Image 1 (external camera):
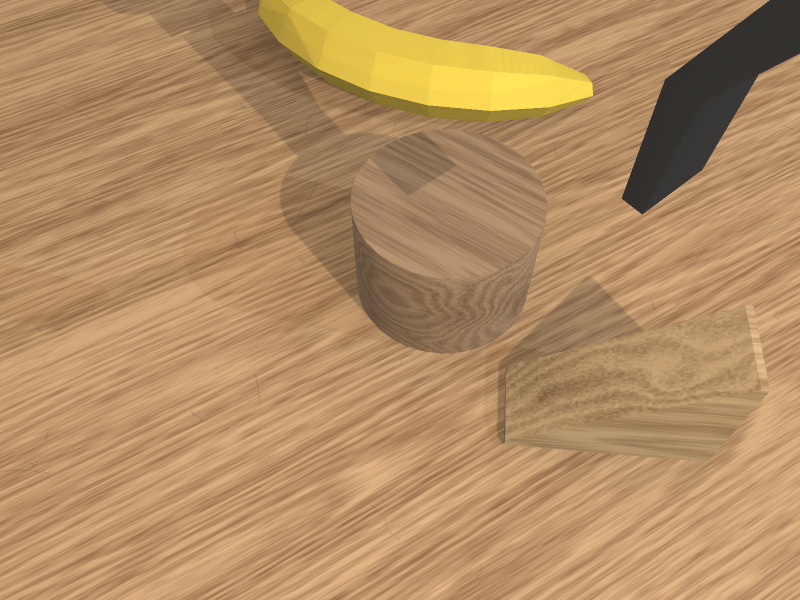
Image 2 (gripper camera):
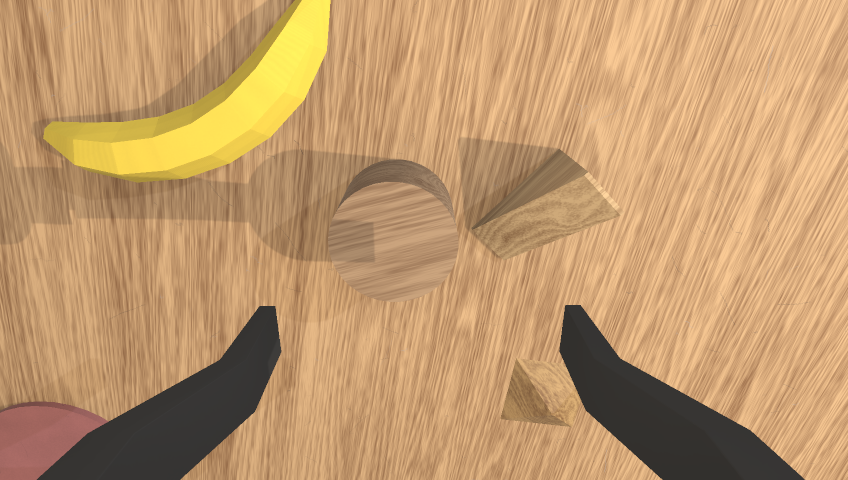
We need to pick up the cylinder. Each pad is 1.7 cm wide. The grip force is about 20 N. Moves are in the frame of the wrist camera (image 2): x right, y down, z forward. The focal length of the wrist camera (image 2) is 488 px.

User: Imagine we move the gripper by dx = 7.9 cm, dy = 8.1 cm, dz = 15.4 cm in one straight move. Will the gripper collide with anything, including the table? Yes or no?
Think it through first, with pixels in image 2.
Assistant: Path of the gripper's tip: (420, 329) to (546, 412)
Height above the table: 10.0 cm to -1.1 cm
After 17.3 cm, a finger hits the table at (457, 397).
Answer: Yes
